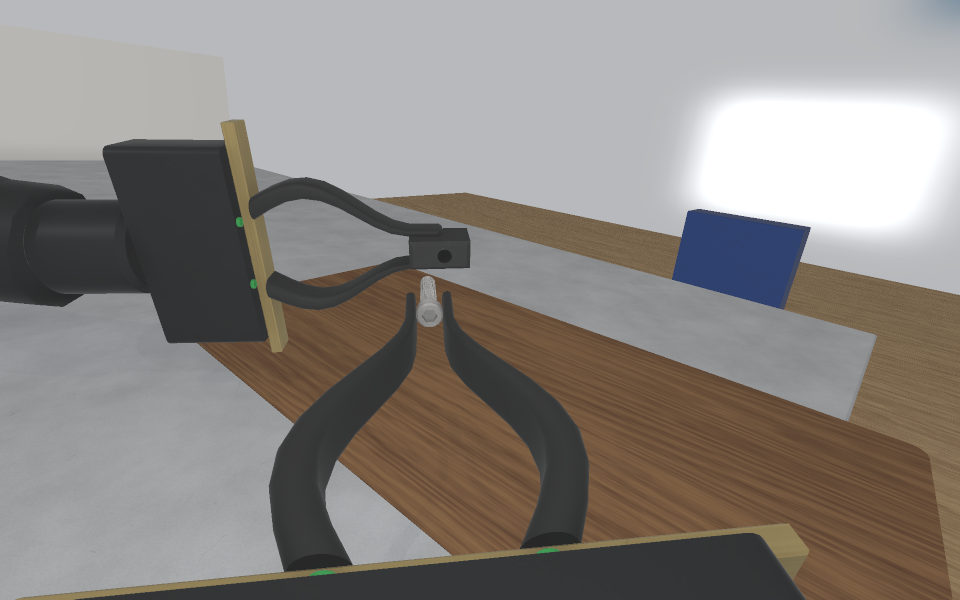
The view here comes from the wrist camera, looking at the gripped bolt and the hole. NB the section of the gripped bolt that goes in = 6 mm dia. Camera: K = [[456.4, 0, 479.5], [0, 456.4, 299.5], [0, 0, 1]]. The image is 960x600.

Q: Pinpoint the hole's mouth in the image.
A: (444, 256)
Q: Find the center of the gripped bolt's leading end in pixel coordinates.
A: (427, 282)
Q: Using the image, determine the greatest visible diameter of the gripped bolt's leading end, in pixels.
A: 14
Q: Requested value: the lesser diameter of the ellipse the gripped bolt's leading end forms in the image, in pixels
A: 13
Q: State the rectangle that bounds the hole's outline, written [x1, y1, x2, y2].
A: [437, 249, 451, 263]
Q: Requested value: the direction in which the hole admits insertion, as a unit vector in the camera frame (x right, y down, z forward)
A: [-0.11, -0.45, 0.88]
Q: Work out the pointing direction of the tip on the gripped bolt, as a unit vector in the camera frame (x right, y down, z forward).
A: [-0.13, -0.41, 0.90]
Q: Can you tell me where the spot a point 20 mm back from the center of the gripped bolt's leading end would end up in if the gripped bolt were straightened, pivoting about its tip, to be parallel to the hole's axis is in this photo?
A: (428, 305)
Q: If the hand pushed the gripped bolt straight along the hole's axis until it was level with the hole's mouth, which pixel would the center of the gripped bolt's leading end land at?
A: (426, 238)
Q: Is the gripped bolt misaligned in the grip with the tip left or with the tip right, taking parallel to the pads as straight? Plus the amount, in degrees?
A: 1° left
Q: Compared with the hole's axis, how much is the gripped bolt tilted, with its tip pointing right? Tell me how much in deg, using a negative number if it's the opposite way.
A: -1
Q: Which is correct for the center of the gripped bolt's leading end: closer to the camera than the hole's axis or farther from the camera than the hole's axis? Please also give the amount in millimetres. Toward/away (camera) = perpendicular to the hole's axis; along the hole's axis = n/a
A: 10.7 mm closer
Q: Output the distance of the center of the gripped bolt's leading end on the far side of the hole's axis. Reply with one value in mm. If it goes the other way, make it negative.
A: -10.7
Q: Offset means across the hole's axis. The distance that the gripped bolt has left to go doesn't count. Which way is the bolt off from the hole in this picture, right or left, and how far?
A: Left, 8.6 mm
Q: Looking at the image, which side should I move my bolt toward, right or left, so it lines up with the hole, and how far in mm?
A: Right, 8.6 mm
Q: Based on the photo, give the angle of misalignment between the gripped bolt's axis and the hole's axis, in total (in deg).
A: 3
